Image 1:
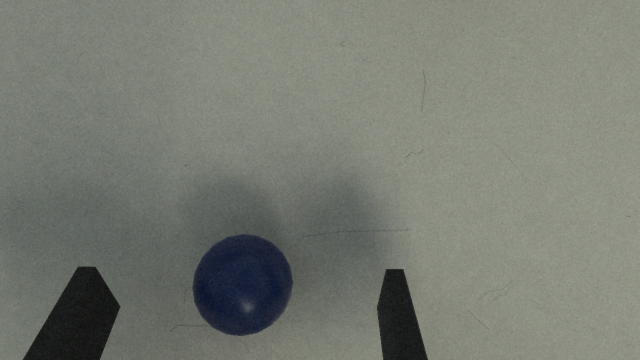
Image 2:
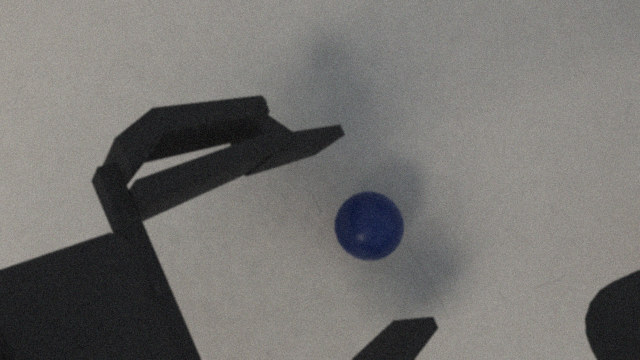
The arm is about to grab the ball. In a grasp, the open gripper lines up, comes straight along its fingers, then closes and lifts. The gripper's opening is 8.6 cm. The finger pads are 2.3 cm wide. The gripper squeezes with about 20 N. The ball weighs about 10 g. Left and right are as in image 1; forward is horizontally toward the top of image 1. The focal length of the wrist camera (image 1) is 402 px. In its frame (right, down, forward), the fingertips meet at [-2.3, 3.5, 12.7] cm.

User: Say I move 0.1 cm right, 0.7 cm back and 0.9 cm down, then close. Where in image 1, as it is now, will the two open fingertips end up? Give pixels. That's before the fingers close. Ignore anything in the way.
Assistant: [123, 304] and [378, 306]

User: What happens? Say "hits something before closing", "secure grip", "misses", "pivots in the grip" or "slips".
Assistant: secure grip
